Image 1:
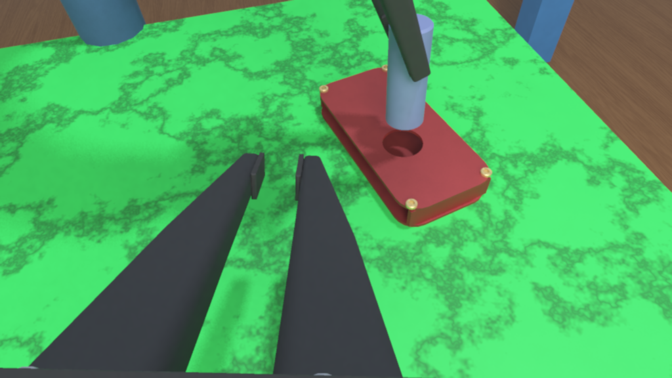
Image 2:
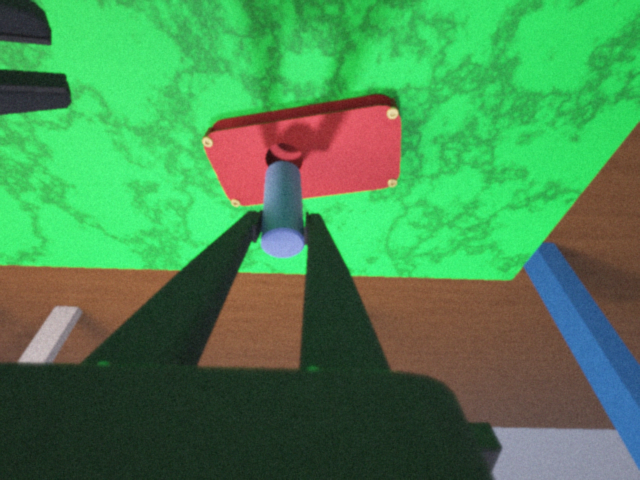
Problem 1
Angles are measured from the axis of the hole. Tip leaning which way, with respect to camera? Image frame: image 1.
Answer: Toward the camera.
